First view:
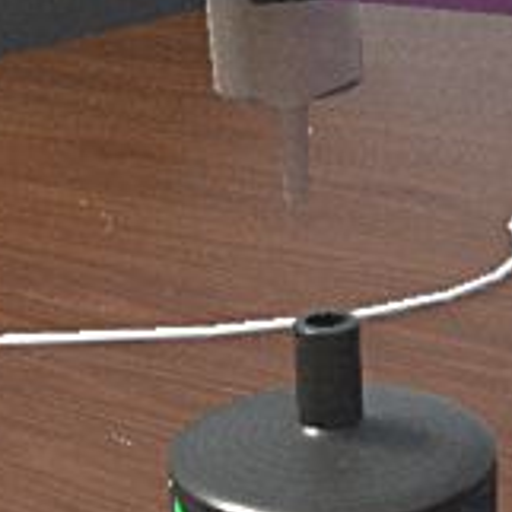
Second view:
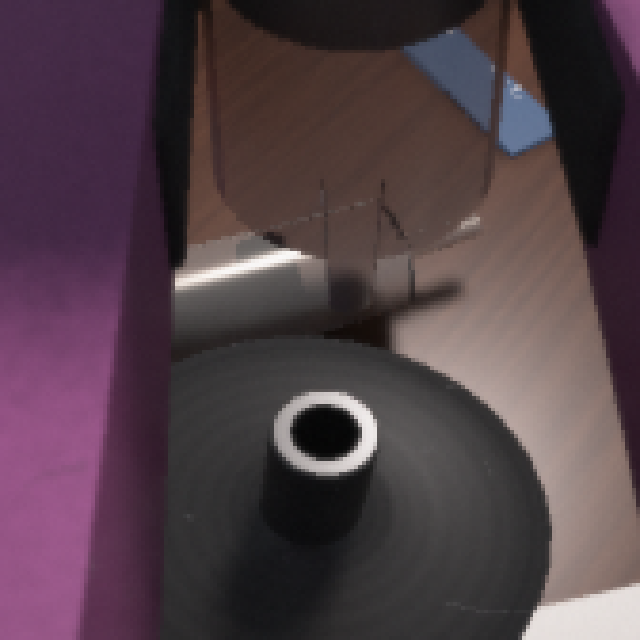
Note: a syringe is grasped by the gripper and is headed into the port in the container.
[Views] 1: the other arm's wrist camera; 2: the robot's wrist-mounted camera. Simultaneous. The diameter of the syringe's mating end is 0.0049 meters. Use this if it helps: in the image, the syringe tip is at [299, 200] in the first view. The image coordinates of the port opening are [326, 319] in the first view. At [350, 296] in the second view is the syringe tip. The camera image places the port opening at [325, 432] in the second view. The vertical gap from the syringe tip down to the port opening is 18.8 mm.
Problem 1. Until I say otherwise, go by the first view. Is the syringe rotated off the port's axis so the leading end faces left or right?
right

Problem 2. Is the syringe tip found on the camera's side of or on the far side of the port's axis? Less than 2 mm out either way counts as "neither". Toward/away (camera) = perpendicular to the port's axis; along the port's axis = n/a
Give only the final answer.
neither

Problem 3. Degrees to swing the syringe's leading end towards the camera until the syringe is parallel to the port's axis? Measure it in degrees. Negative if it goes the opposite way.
4.9

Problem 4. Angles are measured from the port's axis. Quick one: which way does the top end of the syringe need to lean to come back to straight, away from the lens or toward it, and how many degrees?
Away from the lens, 4.9°
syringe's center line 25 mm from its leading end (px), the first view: [285, 34]
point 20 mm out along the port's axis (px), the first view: [321, 192]
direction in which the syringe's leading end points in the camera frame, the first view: [0.07, 0.89, 0.46]
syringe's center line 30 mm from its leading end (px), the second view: [355, 44]
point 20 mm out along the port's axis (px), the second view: [347, 319]
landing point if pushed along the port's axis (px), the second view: [330, 404]
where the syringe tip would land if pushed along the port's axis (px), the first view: [304, 320]
